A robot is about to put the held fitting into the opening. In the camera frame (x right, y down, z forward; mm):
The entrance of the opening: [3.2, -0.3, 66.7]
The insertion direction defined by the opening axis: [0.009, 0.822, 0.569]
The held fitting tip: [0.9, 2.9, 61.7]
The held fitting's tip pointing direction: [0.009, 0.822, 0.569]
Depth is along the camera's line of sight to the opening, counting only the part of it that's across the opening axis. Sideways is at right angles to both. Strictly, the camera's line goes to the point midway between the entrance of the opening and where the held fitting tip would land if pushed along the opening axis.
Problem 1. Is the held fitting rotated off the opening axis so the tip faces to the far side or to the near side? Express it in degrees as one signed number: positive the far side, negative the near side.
0
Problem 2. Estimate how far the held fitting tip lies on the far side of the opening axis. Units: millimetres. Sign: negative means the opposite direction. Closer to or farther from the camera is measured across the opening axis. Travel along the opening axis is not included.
-6.0
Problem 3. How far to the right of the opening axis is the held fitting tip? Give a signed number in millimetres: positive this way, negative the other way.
-2.1
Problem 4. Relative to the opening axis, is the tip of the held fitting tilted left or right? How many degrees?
0°
